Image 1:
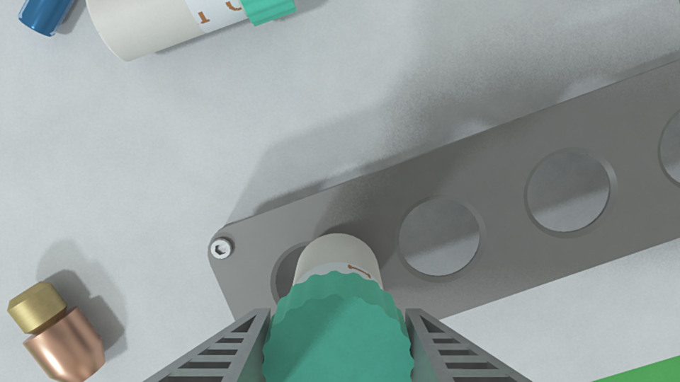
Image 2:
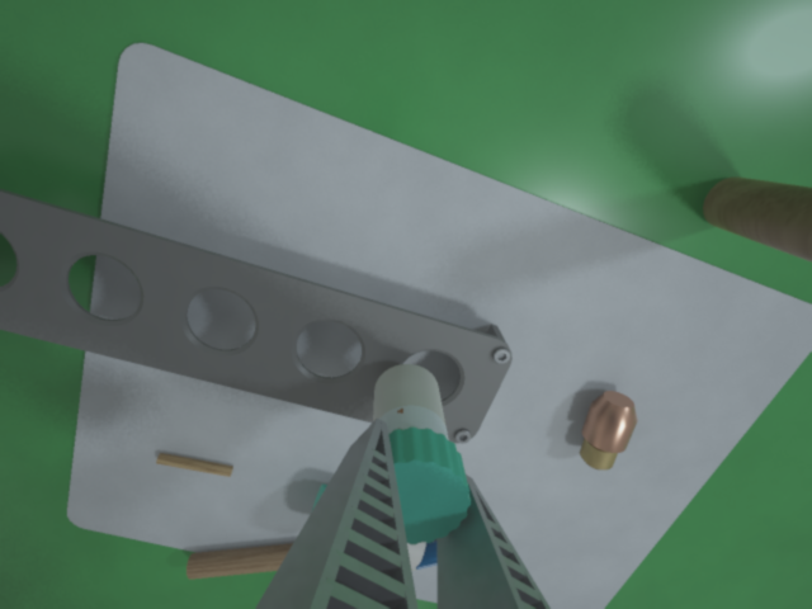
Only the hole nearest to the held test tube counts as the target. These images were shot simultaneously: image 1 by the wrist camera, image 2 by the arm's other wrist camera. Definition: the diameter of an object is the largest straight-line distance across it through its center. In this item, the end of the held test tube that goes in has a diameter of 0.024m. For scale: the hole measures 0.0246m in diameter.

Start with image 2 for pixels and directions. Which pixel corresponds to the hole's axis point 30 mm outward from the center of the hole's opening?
(437, 430)

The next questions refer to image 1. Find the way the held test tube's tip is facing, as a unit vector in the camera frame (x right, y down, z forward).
[0.01, -0.20, 0.98]

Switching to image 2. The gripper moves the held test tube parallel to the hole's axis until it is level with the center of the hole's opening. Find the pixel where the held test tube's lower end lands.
(405, 381)

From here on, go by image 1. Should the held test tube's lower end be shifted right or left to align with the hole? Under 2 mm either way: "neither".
left

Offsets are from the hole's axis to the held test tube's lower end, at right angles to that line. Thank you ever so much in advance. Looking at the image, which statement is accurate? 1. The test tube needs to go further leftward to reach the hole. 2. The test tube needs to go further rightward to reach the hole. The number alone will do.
1

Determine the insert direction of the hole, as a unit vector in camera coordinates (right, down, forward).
[0.01, -0.20, 0.98]

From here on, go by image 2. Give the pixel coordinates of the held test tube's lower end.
(406, 390)

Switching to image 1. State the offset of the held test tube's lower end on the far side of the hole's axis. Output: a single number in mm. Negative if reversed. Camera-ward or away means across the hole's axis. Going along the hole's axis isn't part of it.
-6.5

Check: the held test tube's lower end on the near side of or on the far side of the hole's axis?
near side

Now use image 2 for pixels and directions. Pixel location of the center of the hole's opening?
(429, 380)

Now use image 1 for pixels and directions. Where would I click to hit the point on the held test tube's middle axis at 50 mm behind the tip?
(337, 357)

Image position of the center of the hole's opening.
(315, 283)

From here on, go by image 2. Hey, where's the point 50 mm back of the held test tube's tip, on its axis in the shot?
(413, 494)

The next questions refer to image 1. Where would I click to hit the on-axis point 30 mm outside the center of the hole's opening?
(310, 327)

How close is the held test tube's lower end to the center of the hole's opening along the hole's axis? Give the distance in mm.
6.2 mm

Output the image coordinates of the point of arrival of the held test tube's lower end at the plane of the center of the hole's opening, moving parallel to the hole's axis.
(337, 264)

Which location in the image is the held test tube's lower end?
(337, 271)
